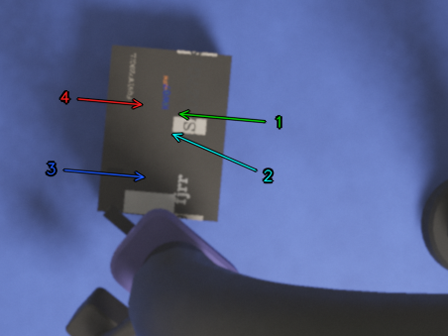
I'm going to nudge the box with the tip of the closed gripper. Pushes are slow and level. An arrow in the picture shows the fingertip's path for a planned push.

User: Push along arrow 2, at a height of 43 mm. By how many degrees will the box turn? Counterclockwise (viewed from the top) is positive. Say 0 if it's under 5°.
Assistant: 0
